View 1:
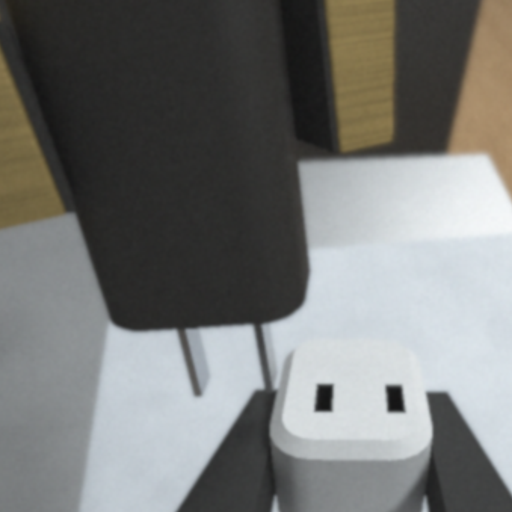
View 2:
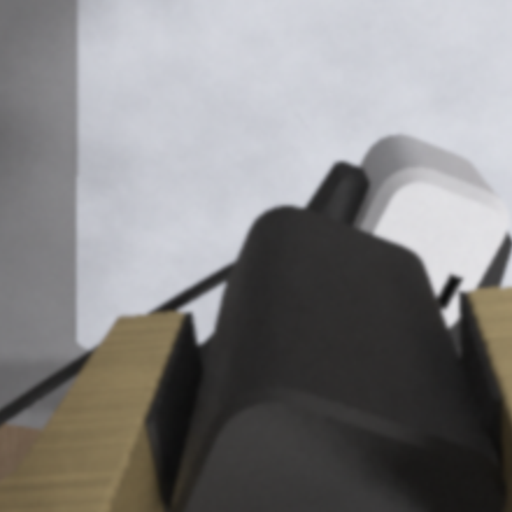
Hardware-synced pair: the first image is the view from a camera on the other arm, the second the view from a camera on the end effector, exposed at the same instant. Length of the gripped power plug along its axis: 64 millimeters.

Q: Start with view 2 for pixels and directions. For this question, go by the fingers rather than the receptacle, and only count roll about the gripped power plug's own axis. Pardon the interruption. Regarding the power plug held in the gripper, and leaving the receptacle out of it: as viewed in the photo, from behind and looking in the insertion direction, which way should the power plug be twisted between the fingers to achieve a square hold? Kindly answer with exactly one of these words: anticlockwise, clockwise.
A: anticlockwise
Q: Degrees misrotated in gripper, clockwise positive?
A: +28.2°
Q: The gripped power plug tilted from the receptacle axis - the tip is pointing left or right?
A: Right
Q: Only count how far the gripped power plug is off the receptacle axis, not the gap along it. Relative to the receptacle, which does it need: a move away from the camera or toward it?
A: away
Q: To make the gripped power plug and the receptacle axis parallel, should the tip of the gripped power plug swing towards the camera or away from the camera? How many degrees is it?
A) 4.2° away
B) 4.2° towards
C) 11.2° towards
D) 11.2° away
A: B
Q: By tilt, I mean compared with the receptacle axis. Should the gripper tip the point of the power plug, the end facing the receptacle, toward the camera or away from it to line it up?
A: Toward the camera
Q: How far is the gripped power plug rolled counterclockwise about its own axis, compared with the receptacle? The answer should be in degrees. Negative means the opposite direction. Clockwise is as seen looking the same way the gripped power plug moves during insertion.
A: +0.7
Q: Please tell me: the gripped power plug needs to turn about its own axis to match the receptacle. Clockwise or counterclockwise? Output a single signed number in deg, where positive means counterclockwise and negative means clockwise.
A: -0.7
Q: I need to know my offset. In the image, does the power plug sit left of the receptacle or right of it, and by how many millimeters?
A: Left of it, 16 mm
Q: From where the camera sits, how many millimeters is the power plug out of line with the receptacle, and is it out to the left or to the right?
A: 16 mm, to the left
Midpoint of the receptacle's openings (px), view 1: (359, 397)
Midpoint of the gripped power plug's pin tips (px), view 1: (237, 386)
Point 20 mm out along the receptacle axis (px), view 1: (361, 299)
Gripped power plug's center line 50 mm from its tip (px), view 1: (174, 86)
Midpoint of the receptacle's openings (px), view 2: (420, 282)
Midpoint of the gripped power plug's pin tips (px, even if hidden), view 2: (321, 239)
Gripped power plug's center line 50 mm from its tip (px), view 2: (331, 426)
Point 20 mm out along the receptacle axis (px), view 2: (446, 347)
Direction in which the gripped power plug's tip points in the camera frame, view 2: [-0.04, -0.27, 0.96]
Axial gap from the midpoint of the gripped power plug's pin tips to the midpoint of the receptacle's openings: 1 mm
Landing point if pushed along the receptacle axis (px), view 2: (321, 237)
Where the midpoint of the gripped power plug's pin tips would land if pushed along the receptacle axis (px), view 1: (237, 389)
